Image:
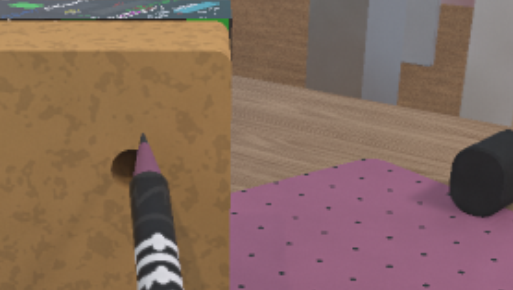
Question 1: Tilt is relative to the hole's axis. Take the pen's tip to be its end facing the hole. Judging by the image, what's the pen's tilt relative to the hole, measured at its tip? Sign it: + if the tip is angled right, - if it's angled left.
-11°
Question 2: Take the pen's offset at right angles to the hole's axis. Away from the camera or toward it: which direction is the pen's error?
Toward the camera.
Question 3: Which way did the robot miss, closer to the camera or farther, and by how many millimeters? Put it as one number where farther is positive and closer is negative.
-9.9 mm
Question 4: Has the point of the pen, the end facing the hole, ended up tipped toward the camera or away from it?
Toward the camera
